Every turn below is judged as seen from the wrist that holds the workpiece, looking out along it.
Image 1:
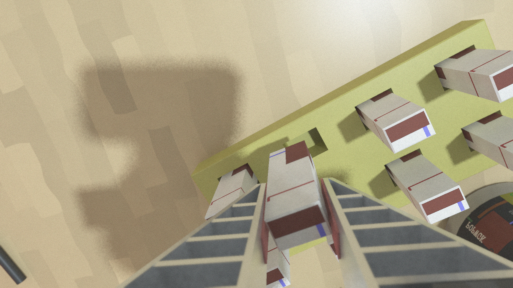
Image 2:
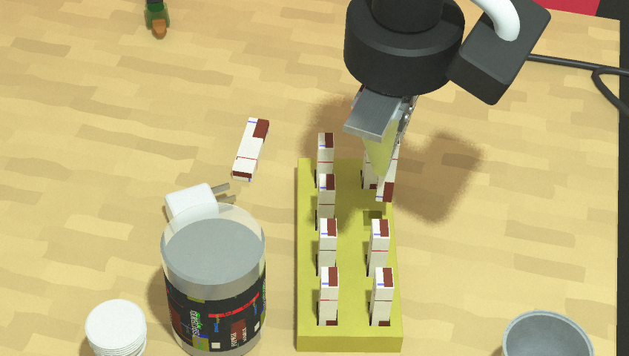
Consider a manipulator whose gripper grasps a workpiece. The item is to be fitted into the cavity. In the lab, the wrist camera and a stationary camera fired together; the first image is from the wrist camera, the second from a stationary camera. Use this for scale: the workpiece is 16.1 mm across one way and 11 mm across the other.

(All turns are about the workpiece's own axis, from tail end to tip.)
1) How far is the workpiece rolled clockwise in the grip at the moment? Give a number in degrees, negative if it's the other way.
-17
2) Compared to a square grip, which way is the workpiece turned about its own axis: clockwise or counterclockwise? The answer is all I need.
counterclockwise
